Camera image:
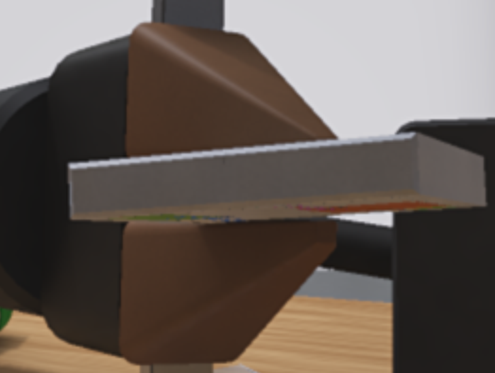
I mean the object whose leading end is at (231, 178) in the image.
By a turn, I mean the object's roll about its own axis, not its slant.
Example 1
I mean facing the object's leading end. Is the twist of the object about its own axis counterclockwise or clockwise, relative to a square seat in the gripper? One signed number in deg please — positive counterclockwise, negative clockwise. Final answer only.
+5
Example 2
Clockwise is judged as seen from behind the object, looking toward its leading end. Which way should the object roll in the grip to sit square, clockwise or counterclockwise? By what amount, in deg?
5° counterclockwise
